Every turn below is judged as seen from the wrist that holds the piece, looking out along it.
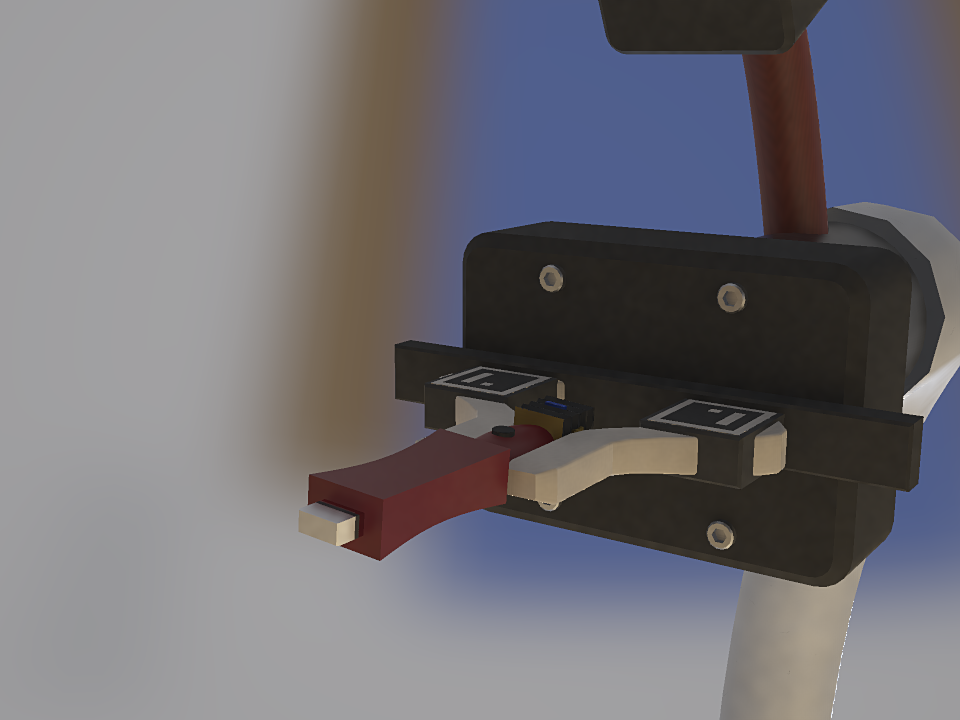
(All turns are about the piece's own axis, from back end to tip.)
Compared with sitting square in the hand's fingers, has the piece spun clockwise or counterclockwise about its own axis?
Counterclockwise

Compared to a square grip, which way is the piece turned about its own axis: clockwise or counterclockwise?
Counterclockwise
